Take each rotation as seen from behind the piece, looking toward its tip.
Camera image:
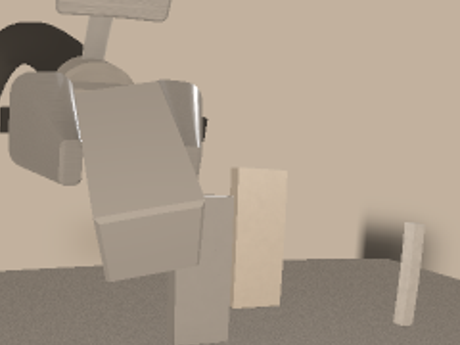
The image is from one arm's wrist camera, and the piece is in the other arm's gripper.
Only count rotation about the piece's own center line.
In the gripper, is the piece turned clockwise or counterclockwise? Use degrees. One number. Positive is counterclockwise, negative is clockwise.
-13.2
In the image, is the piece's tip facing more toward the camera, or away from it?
toward
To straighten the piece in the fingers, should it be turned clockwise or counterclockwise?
counterclockwise
